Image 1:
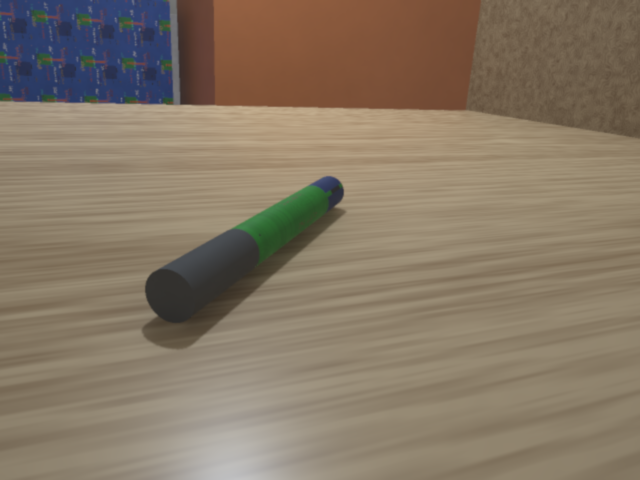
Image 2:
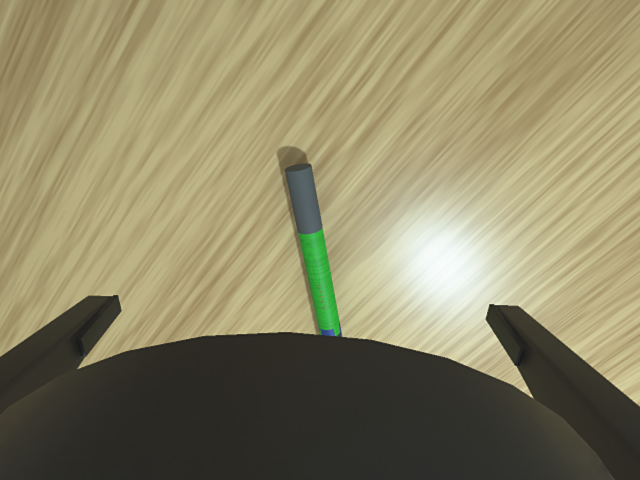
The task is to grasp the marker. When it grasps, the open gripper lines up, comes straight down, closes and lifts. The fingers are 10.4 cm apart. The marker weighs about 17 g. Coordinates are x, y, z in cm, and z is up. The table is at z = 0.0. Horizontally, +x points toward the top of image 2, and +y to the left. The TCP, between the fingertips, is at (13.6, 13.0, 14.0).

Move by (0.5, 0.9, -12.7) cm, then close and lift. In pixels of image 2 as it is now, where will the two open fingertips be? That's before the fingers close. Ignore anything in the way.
(205, 167) and (385, 172)

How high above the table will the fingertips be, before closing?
1.3 cm

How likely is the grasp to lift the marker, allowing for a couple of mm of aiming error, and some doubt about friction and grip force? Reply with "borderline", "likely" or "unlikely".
unlikely
